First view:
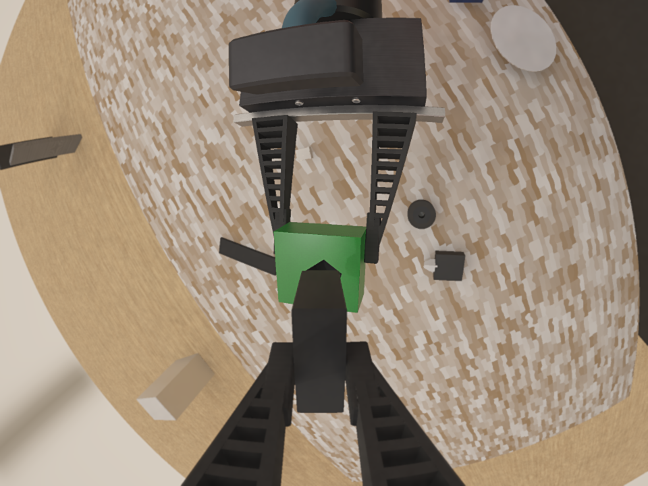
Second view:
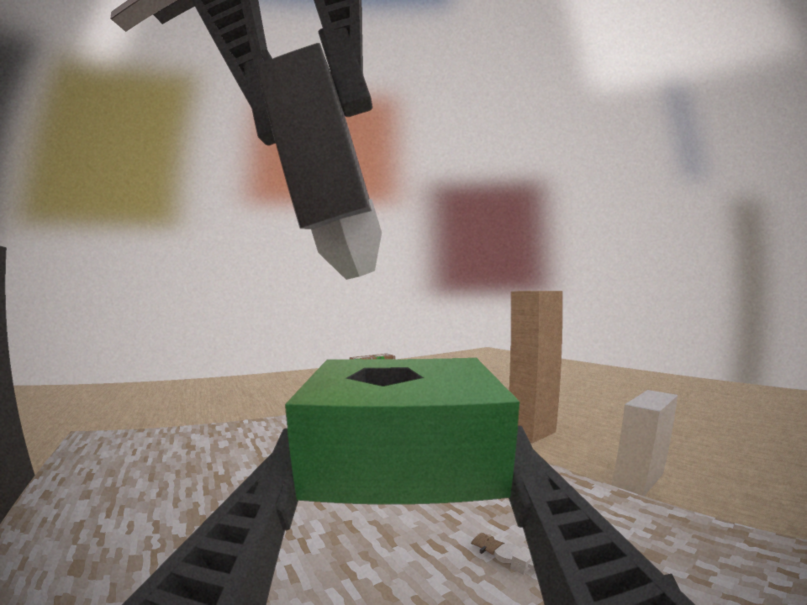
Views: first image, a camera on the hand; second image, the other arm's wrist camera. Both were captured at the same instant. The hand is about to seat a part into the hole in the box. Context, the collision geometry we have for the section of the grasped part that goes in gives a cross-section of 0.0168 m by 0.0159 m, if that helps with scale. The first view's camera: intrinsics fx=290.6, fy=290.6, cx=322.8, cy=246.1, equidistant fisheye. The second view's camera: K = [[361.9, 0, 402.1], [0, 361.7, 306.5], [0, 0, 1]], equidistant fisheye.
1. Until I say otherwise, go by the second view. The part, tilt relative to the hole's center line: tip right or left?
Right

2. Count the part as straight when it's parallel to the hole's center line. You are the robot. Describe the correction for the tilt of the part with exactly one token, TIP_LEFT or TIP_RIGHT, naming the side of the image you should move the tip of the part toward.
TIP_LEFT

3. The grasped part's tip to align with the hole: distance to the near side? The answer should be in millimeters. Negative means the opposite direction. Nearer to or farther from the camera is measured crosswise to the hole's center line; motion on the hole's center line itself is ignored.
0.6

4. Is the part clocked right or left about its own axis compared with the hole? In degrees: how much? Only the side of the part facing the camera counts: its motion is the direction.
Right, 1°

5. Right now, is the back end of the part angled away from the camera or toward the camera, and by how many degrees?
Toward the camera, 7 degrees
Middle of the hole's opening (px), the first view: [323, 277]
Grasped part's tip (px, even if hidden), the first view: [320, 301]
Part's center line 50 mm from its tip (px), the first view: [319, 358]
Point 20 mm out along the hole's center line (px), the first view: [312, 293]
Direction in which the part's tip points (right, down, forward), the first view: [0.00, -0.18, 0.98]
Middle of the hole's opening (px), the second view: [385, 375]
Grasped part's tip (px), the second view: [360, 274]
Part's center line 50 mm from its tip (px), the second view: [308, 97]
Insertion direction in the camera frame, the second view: [0.01, 1.00, 0.07]
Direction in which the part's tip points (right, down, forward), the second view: [0.28, 0.94, 0.21]
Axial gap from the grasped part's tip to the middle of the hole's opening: 26.4 mm
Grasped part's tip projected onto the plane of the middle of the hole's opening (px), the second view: [363, 375]
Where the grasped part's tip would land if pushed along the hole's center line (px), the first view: [334, 278]

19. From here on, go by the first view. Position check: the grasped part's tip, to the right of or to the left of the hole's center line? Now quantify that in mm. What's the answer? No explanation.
Right, 5.8 mm
